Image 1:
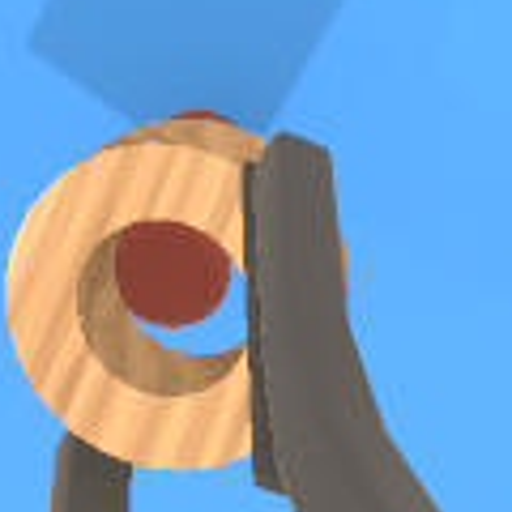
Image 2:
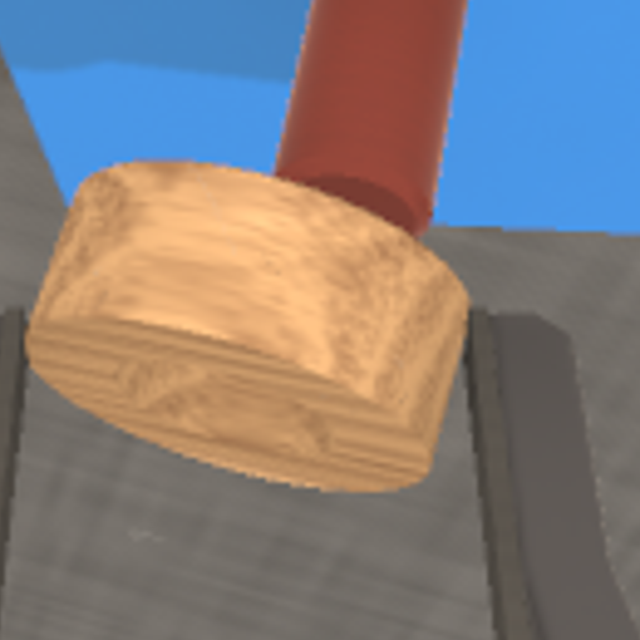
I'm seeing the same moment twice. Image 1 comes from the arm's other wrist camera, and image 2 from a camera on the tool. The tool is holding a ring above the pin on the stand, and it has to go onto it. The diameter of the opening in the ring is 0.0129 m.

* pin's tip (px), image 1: [166, 277]
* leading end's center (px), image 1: [195, 271]
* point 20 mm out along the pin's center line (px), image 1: [127, 414]
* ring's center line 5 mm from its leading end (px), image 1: [179, 290]
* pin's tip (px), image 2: [347, 216]
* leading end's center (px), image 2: [271, 254]
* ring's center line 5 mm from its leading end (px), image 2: [246, 334]
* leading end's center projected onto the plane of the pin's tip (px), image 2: [283, 196]
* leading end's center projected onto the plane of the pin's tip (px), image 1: [202, 246]
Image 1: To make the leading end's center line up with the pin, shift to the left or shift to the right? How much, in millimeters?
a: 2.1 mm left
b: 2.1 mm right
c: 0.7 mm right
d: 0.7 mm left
a
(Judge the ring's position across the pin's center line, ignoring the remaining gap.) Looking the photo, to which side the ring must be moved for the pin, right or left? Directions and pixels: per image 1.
Left
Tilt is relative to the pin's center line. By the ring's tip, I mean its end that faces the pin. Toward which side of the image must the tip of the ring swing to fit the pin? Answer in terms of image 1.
Left
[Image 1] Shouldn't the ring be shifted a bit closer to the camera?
No
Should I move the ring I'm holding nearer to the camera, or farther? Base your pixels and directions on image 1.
I should move it farther.
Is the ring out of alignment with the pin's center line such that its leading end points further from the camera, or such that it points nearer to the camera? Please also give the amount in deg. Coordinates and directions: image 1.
further, 9°
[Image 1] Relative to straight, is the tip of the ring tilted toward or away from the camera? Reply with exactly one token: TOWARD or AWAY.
AWAY
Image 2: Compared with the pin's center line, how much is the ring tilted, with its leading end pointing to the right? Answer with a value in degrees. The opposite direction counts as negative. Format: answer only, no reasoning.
4
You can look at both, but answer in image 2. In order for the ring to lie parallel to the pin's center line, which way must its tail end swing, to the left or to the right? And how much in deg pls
right, 4°
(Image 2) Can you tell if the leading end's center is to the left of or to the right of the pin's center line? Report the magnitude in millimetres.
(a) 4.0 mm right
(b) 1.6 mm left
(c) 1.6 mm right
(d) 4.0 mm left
d
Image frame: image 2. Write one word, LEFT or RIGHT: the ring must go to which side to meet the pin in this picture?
RIGHT
